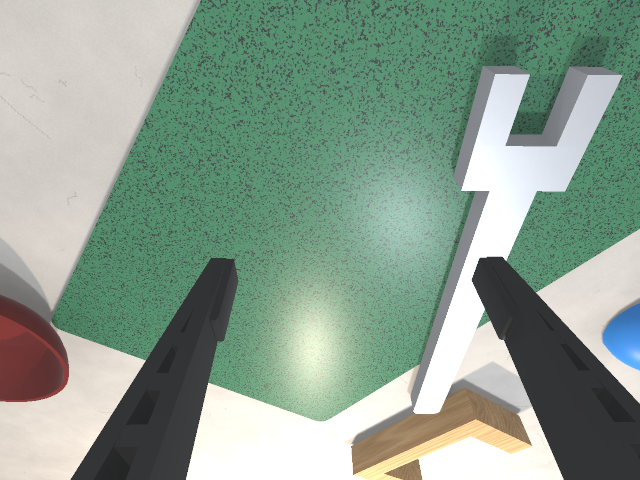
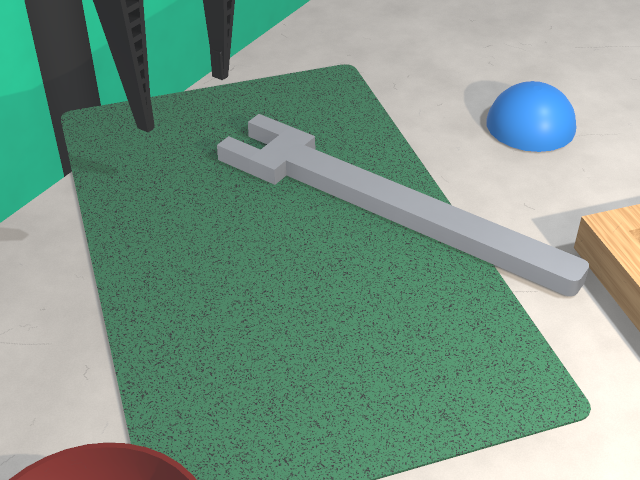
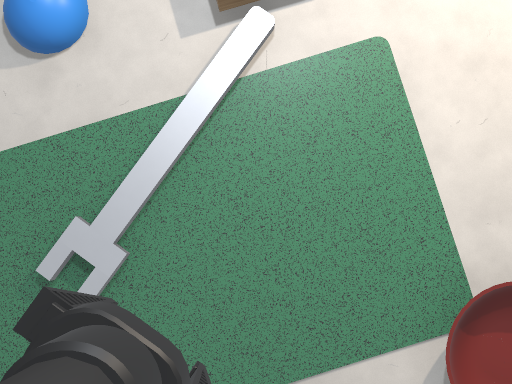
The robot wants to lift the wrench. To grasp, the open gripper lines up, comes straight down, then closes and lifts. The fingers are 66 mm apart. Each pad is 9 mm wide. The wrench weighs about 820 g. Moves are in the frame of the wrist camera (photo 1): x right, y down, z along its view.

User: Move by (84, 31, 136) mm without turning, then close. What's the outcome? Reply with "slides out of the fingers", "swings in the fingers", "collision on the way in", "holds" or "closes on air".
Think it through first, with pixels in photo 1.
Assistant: Open fingertips: (413, 299) and (514, 299)
Their height above the table: 9 mm
Way in: clear.
The fingers overlap it by 5 mm from their tips.
Width at the pads: 23 mm
Once gripped, the pads press on it head-on.
Weight: about 820 g
Center of mass: (469, 285), 11 mm horizontally from the middle of where it's gripped
The pads can hold that.
Answer: holds

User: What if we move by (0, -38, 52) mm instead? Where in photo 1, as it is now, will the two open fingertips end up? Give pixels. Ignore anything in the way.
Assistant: (265, 170) and (421, 169)
